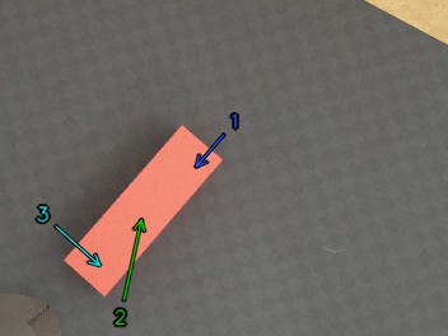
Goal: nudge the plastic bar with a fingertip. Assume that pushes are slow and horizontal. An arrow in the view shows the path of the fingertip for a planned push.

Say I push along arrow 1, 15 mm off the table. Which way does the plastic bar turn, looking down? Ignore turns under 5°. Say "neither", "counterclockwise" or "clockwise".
neither
